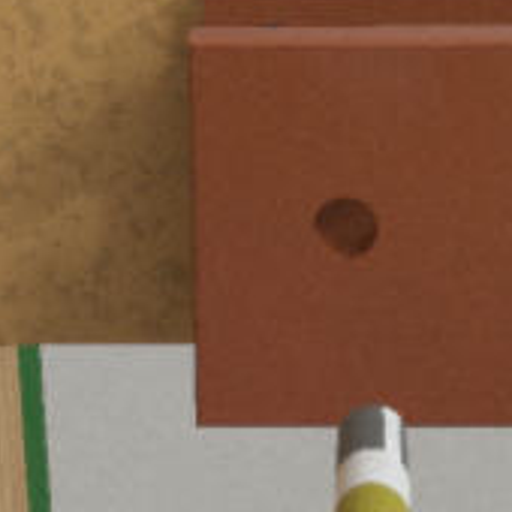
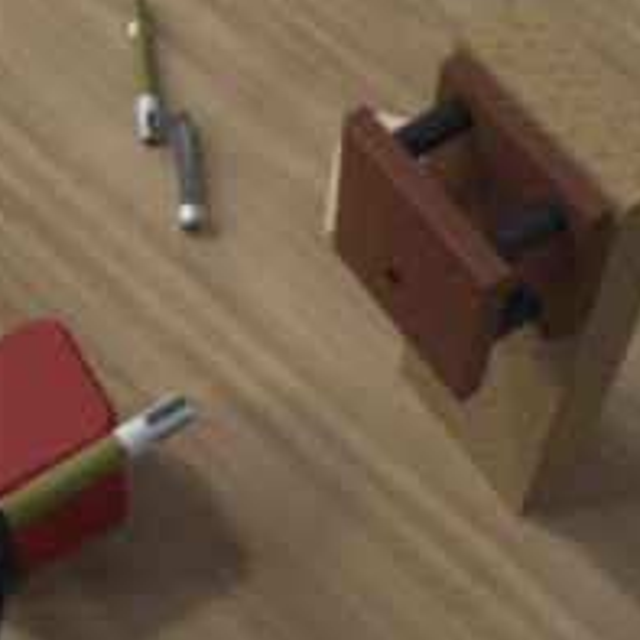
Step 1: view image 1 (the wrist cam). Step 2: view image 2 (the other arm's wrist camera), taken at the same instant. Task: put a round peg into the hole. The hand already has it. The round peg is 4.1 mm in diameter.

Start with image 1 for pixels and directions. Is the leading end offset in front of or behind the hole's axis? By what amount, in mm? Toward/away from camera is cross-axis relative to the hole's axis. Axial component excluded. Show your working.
Image 1: leading end at [371, 437], hole at [345, 228]
Image 2: leading end at [186, 406], hole at [395, 281]
Let g be the gap along the axis, d the offset away from image 1's camera, and s the offset to the right in image 1
s ≈ 1.8 mm
In image 1 it looks 12.1 mm out along the axis: 0.34 g + 0.94 d - 0.02 s = 12.1
In image 2 it looks 32.0 mm out along the axis: 0.94 g - 0.13 d - 0.32 s = 32.0
Solving: g = 34.7 mm, d = 0.4 mm
Answer: behind, 0.4 mm
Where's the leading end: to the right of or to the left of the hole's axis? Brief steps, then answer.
Leading end at [371, 437], hole at [345, 228]
Gap along the axis ≈ 34.8 mm
Pushed straight in, it lands at [369, 234]
Its miss has a component of 24.1 px to the right
Scale that way ≈ 13.33 px/mm
Offset = 24.1 / 13.33 = 1.8 mm
Answer: right
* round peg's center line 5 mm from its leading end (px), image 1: [372, 476]
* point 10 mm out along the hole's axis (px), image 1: [344, 277]
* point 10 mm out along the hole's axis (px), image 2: [337, 316]
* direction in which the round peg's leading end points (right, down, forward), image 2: [0.84, -0.45, 0.31]
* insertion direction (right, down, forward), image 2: [0.84, -0.45, 0.31]
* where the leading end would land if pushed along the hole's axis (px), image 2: [398, 277]
